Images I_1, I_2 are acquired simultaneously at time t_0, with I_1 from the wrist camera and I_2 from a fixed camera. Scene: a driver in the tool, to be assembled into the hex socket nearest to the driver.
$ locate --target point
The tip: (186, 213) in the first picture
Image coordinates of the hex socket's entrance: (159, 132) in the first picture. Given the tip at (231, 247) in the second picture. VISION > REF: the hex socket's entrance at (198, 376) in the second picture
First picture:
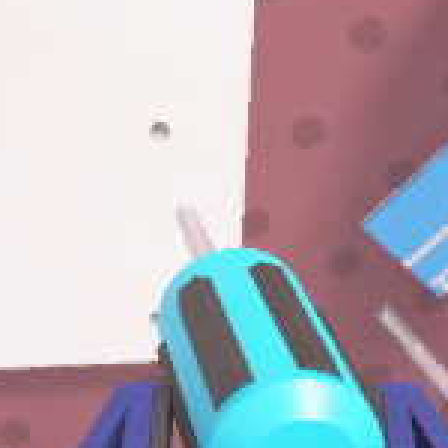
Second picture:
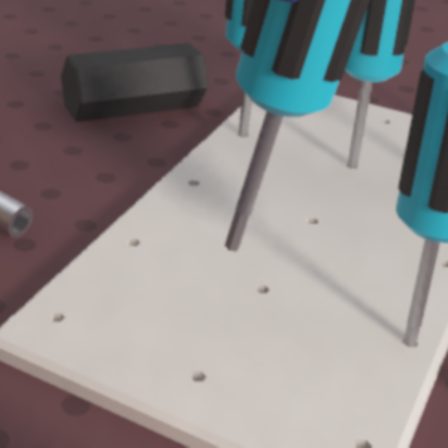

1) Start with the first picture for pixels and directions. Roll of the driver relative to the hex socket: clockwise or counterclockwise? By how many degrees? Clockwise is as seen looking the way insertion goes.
Hard to tell from this view: probably between 16° clockwise and 18° counterclockwise. I'd look again from closer, or from another side.
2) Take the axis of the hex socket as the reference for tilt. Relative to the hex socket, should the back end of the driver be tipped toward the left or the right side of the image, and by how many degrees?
Toward the left side, 3 degrees
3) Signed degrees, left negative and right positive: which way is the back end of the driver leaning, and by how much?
+3°
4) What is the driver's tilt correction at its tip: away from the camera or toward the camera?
The tip needs 9° toward the camera.
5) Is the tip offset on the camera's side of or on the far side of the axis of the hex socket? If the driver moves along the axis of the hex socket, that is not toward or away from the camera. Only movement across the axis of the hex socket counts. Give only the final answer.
camera's side
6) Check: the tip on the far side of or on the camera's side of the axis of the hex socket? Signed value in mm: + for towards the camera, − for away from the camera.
+4.4
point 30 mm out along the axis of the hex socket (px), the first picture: (180, 215)
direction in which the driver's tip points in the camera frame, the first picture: [-0.19, -0.43, 0.88]
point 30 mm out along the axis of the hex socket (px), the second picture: (209, 269)
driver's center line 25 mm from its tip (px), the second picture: (262, 152)
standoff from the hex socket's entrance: 37.5 mm
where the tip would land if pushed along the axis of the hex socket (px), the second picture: (216, 383)
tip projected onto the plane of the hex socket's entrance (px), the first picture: (159, 108)
